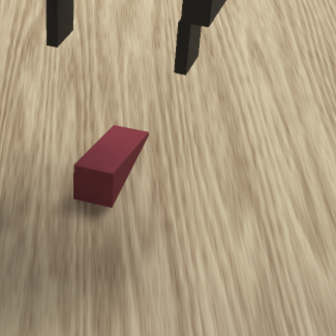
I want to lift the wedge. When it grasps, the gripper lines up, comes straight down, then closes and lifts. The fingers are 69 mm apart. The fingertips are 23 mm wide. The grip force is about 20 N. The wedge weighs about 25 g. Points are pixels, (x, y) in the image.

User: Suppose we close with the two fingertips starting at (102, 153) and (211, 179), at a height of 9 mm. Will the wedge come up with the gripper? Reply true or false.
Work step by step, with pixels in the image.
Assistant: Way in: a finger hits the wedge at (95, 152).
Answer: false
